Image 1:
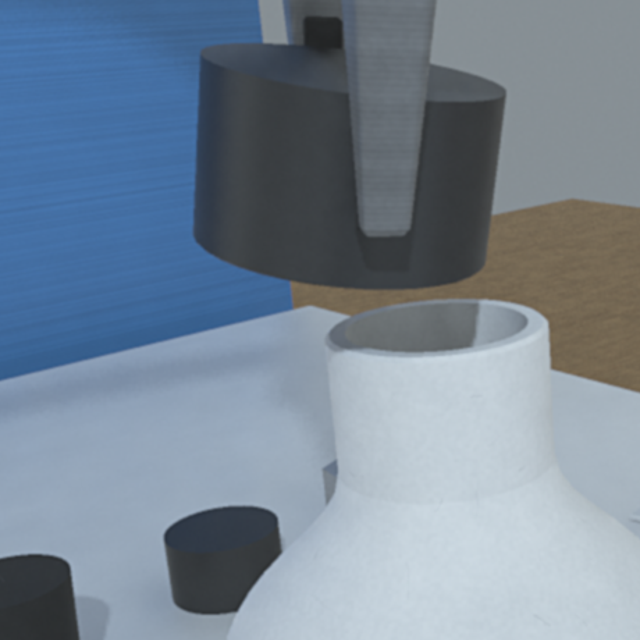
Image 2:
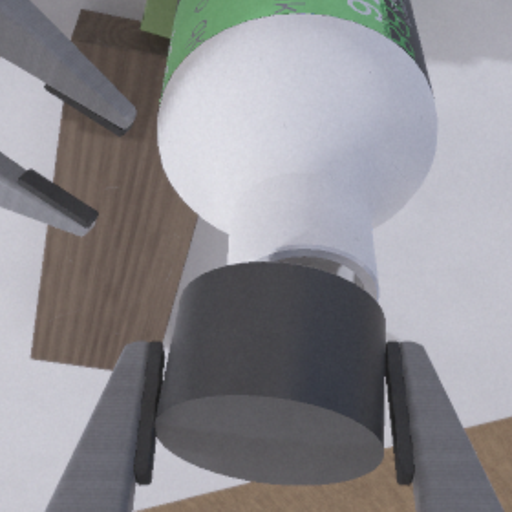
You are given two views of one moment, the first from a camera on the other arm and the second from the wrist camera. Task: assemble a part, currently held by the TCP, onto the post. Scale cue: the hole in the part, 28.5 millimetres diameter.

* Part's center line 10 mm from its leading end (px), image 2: (275, 377)
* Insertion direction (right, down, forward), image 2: [0.00, -0.60, 0.80]
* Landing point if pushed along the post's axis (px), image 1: (353, 345)
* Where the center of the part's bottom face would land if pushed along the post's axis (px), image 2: (281, 257)
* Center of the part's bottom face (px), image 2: (281, 316)
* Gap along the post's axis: 12.0 mm
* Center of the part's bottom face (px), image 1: (343, 245)
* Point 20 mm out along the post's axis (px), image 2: (306, 401)

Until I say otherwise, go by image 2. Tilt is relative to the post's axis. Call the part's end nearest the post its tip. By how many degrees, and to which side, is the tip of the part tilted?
6° to the right

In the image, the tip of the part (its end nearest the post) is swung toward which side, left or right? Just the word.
right
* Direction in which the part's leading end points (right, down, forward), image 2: [0.10, -0.72, 0.69]

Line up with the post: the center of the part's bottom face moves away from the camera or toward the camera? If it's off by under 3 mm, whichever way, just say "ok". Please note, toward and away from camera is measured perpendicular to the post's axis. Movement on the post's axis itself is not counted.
Away

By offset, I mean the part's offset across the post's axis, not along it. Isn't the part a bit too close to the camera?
Yes

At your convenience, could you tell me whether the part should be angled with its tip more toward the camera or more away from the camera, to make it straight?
Away

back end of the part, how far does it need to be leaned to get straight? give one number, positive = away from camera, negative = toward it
-9°
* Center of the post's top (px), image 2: (302, 298)
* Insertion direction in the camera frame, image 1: [0.03, 0.95, 0.30]
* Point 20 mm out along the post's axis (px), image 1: (424, 163)
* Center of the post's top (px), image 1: (437, 325)
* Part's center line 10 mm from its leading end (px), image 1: (350, 159)

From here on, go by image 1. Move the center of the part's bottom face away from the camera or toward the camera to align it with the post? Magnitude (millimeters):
Away, 5.7 mm

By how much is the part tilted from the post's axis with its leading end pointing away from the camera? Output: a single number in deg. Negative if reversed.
4
